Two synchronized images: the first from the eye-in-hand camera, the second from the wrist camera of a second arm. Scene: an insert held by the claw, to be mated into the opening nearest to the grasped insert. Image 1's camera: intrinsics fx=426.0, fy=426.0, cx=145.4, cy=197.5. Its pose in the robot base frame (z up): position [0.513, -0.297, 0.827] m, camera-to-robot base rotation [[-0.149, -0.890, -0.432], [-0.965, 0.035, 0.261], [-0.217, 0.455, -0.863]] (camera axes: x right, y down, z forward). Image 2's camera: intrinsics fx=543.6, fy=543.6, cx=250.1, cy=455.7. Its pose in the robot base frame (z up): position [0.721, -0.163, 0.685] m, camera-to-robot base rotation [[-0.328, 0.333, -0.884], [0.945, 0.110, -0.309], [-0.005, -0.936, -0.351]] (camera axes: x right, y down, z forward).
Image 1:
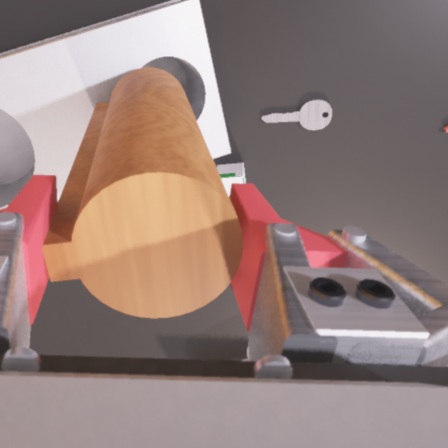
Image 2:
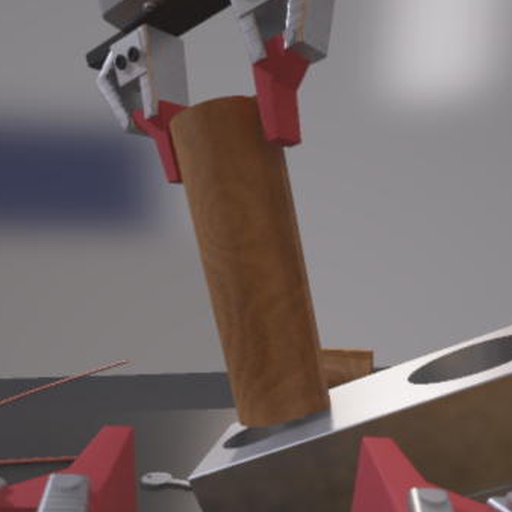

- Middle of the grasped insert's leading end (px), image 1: (148, 106)
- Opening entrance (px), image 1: (167, 97)
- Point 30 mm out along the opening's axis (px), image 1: (180, 107)
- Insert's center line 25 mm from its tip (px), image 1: (149, 119)
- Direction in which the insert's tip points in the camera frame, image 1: [-0.01, -0.44, 0.90]
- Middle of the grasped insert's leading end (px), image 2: (278, 414)
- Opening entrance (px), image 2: (260, 430)
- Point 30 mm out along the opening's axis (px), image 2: (238, 378)
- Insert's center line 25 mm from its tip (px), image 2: (268, 367)
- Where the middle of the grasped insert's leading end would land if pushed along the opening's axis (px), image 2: (281, 423)
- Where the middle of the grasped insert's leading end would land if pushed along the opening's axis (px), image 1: (146, 105)

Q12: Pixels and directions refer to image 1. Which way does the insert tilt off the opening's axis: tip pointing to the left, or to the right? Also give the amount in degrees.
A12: 8 degrees right

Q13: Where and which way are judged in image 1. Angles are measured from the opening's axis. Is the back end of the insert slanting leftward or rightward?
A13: It slants leftward.

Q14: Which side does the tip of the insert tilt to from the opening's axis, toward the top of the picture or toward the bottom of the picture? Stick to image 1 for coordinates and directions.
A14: Up

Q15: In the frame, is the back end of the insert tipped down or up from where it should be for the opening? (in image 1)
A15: down

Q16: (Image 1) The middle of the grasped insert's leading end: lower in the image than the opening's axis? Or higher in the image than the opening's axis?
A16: Lower

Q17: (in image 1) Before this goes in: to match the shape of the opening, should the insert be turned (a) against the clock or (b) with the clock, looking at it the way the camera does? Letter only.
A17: a

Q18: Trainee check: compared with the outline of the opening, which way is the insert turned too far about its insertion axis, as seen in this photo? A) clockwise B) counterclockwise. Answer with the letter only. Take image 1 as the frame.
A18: A
